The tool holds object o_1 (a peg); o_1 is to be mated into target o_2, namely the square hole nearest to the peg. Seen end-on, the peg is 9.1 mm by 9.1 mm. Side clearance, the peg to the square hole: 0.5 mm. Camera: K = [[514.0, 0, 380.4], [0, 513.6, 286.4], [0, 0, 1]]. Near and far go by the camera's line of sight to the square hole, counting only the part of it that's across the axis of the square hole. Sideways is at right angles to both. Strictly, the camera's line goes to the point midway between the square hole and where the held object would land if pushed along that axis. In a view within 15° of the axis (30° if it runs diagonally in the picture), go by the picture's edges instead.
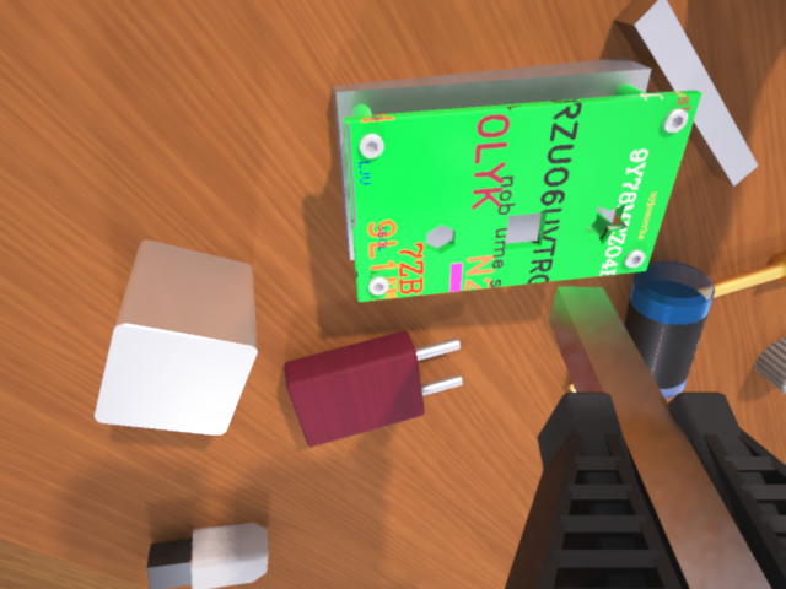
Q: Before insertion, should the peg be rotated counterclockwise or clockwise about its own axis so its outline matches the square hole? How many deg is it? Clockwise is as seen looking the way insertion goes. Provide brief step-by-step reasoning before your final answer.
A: Across its tip, its midline runs from (552, 304) to (597, 305)
Matched to the square hole, that would run from (552, 305) to (597, 304)
So it's rolled about 2° clockwise
Answer: Counterclockwise, 2 degrees

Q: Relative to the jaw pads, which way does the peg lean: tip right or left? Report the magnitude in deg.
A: Right, 1 degree

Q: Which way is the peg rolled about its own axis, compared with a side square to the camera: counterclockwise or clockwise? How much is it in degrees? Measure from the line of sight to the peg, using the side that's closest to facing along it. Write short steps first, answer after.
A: Across its tip, its midline runs from (552, 304) to (597, 305)
Square to the camera, that would run from (553, 313) to (596, 296)
So it's rolled about 31° clockwise
Answer: Clockwise, 31 degrees

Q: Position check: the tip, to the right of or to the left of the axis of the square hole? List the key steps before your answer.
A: Tip at (574, 304), square hole at (525, 231)
Gap along the axis ≈ 30.9 mm
Pushed straight in, it lands at (522, 231)
Its miss has a component of 2.6 px left
Scale that way ≈ 4.08 px/mm
Offset = 2.6 / 4.08 = 0.6 mm
Answer: Left

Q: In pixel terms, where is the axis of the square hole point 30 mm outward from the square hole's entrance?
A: (576, 301)

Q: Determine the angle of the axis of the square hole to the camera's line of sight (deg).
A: 37 degrees

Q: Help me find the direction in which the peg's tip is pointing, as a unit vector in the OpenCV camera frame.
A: [0.02, -0.58, 0.81]

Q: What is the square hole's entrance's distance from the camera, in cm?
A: 13.7 cm

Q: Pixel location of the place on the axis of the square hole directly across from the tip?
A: (578, 304)

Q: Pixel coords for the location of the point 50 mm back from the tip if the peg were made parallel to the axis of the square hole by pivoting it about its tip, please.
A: (744, 540)
